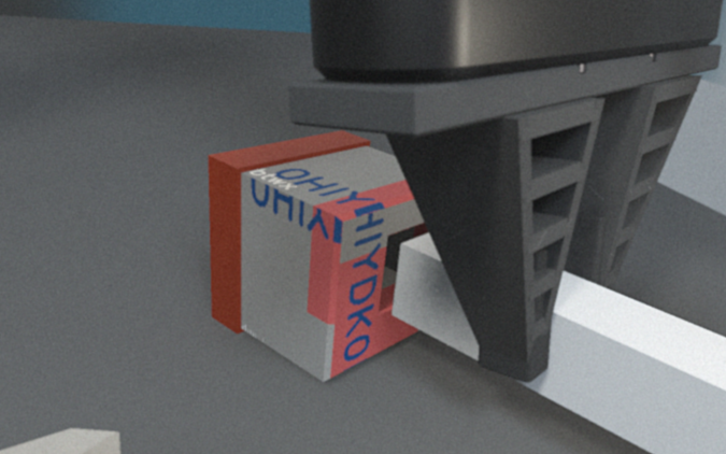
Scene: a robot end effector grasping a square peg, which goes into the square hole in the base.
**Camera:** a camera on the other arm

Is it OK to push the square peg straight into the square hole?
Yes. It's lined up and straight, so slide it straight in.
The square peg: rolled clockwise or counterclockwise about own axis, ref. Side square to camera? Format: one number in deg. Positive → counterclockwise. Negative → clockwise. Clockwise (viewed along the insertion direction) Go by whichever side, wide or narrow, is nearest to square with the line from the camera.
30.5
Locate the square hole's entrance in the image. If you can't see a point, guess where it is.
(411, 264)
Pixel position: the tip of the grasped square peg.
(419, 268)
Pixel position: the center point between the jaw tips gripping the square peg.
(544, 343)
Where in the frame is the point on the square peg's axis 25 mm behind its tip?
(497, 304)
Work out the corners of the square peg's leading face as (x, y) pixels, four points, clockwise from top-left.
(400, 244), (445, 227), (435, 288), (392, 309)
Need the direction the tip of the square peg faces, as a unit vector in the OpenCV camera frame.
[-0.75, -0.39, 0.54]
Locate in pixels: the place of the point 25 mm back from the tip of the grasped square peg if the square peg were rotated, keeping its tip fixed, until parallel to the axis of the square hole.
(497, 305)
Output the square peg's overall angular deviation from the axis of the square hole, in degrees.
0.1
